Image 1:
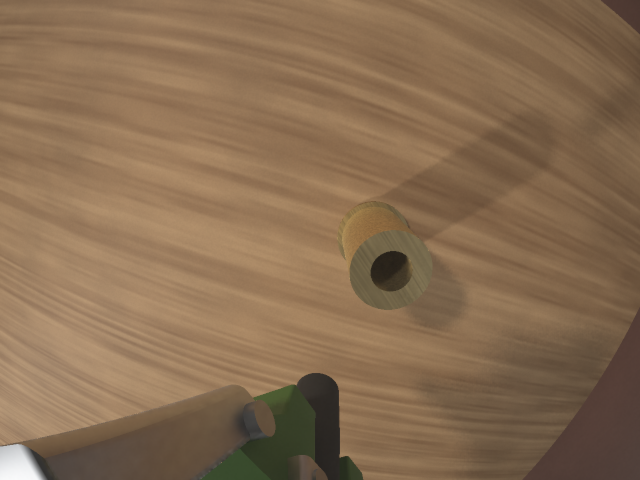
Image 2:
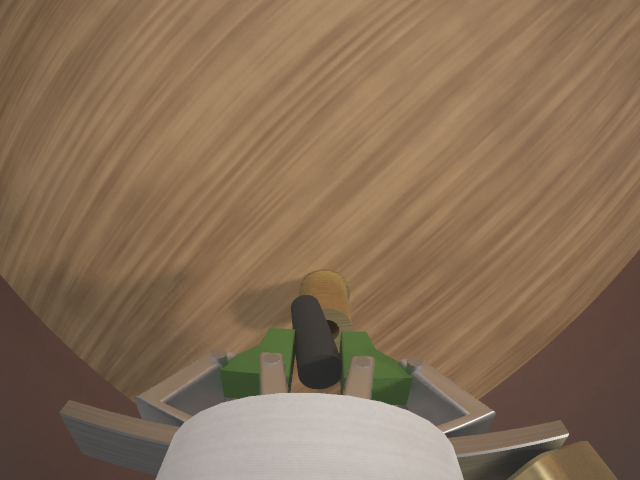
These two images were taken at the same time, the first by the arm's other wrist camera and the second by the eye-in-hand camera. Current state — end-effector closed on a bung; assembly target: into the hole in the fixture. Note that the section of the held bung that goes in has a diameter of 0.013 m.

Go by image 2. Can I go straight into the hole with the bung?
Not yet. Swing the bung's rear end 8° left, pivoting on its tip. Move the bung 9.0 mm right and 31.3 mm away from the camera. Then push it straight in.
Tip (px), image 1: (317, 391)
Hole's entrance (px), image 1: (391, 271)
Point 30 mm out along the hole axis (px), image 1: (414, 315)
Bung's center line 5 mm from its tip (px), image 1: (315, 401)
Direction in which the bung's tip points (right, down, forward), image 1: [0.08, -0.14, 0.99]
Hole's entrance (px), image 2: (325, 331)
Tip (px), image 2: (305, 307)
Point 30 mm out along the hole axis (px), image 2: (327, 369)
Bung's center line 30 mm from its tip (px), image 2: (316, 353)
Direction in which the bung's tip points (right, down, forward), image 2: [-0.15, -0.32, 0.93]
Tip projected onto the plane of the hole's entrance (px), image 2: (307, 275)
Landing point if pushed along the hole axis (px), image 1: (318, 334)
